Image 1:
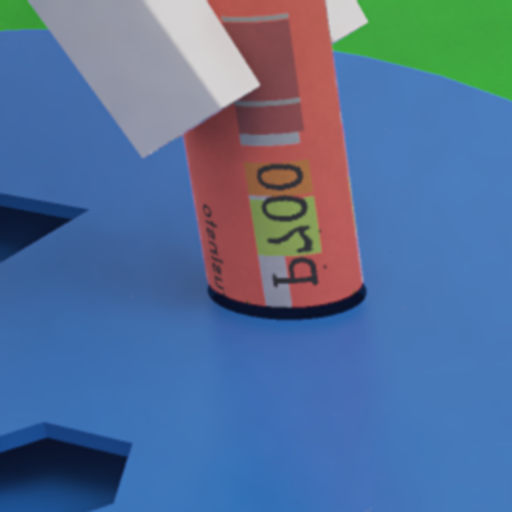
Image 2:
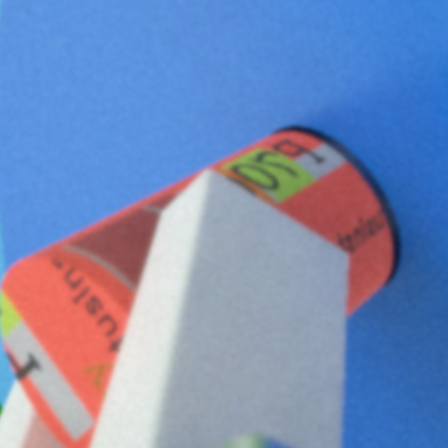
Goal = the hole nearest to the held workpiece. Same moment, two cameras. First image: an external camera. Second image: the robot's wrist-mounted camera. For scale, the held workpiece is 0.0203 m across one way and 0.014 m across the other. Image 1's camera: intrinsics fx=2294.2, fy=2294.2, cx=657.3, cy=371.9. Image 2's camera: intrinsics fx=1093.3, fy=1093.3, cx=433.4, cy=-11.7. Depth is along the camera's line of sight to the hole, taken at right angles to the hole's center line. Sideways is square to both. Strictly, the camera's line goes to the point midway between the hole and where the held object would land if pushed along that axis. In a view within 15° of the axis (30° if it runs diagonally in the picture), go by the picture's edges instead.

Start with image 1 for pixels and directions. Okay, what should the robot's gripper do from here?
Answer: It's lined up and straight, so slide it straight in.

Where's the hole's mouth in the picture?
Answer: (286, 290)

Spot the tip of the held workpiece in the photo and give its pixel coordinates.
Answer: (284, 278)

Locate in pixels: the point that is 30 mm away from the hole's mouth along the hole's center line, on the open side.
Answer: (250, 52)

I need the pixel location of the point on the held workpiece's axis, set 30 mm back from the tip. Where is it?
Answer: (248, 38)

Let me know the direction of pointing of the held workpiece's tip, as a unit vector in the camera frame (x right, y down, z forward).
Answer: [0.06, 0.88, 0.48]

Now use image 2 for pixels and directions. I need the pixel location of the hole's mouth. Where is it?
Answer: (327, 208)

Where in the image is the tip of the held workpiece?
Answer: (320, 213)

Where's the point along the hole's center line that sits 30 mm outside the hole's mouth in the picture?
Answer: (156, 324)

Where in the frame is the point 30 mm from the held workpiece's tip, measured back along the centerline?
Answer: (144, 331)

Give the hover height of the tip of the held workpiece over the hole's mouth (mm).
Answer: 1.6 mm

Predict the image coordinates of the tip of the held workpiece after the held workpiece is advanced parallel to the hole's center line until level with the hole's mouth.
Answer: (328, 208)

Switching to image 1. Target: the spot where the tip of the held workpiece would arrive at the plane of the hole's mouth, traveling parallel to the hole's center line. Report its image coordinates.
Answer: (286, 290)
